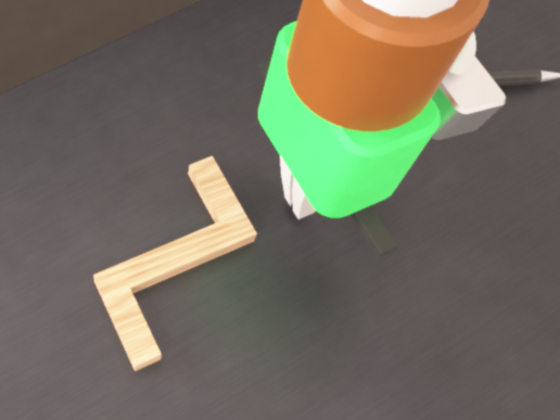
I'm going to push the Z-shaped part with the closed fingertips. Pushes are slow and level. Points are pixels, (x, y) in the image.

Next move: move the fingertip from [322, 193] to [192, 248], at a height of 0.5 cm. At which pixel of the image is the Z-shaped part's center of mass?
[175, 257]

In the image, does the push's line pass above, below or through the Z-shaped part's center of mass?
Through it

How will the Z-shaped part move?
It slides along with almost no turn.
